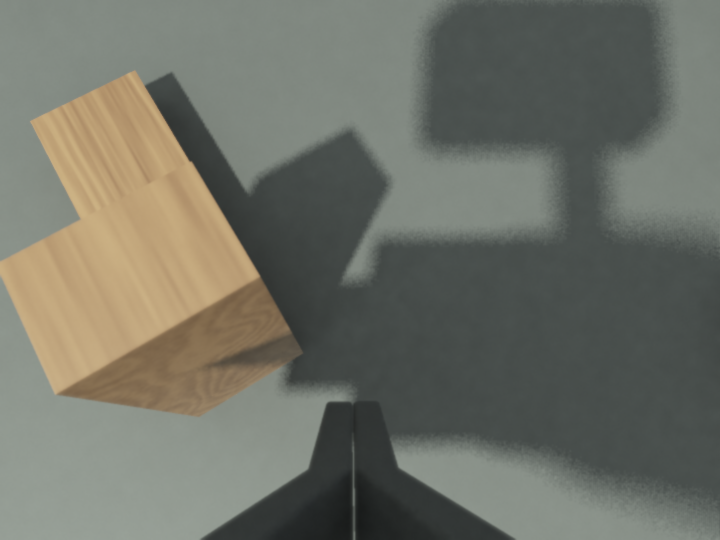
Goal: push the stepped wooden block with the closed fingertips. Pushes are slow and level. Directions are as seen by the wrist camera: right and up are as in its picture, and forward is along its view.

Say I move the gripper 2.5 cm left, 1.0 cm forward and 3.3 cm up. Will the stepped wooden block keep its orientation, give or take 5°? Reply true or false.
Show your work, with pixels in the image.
The push goes from (353, 437) to (225, 256).
In the image, it goes mostly up.
The center of mass is at (173, 266). Projected to the push's height, it's at (141, 234).
The push's line passes right of the center of mass.
Pushing up, right of the center of mass, turns it counterclockwise.
Answer: false

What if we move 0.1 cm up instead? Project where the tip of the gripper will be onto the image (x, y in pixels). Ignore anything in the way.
(350, 433)

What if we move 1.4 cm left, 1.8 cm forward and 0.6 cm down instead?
(286, 441)

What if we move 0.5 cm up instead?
(353, 411)

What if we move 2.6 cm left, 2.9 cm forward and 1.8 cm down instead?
(242, 475)

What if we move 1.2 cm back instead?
(352, 461)

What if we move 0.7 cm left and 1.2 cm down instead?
(314, 504)

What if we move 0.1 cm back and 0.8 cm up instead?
(353, 393)
